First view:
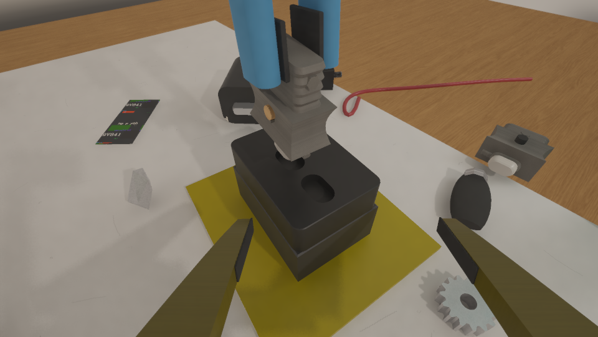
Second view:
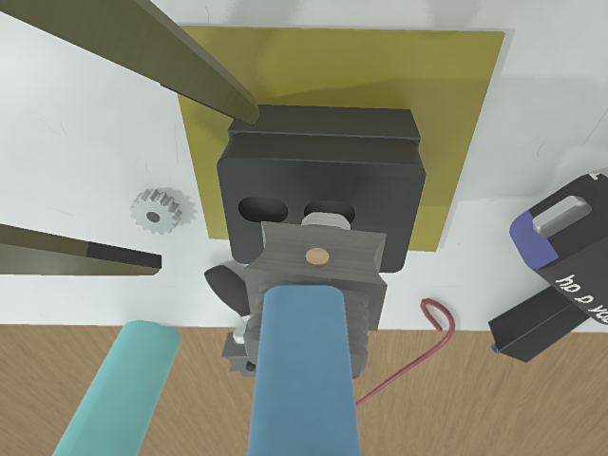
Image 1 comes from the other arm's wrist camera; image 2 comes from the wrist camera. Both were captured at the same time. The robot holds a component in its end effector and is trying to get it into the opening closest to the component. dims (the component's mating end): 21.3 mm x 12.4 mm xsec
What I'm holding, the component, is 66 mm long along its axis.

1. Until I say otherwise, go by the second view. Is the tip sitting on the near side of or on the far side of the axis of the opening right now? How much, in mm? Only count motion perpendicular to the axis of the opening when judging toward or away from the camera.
1.9 mm to the near side

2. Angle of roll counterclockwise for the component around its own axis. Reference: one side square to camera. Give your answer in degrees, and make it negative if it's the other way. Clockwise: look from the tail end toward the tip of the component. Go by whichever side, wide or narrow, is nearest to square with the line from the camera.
5

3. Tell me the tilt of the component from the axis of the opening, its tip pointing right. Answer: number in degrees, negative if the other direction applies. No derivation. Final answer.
4

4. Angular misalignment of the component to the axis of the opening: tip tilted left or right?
Right
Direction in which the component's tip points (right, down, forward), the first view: [-0.05, 0.68, 0.73]
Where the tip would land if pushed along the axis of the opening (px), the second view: (327, 210)
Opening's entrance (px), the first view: (289, 158)
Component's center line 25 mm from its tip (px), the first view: (288, 118)
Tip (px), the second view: (326, 222)
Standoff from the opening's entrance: 8.8 mm
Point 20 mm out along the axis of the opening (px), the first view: (288, 134)
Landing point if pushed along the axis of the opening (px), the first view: (288, 160)

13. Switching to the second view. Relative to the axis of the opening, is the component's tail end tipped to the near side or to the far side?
Far side

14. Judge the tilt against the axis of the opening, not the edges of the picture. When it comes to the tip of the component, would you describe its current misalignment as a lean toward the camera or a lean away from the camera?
Toward
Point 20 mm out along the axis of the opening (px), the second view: (327, 242)
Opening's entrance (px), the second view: (329, 214)
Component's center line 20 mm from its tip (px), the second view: (321, 254)
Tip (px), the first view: (287, 150)

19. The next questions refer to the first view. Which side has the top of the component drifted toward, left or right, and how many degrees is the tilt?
Right, 3°

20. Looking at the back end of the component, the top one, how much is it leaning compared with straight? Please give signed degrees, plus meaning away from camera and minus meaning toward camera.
-3°

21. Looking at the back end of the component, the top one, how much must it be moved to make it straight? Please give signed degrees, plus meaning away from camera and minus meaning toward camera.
+3°
